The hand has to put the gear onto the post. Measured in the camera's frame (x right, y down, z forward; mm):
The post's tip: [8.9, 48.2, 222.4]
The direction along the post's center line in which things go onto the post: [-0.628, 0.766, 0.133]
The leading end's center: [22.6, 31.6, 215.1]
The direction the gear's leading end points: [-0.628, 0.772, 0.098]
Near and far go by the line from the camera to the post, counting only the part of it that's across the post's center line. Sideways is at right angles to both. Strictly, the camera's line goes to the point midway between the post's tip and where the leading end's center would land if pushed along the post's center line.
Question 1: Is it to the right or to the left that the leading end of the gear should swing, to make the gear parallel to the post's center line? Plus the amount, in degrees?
Left, 0.6 deg
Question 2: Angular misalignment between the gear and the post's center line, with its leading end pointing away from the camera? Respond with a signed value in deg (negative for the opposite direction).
-2.0
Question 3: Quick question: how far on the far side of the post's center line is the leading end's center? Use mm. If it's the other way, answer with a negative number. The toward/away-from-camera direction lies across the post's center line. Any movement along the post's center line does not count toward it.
-4.3
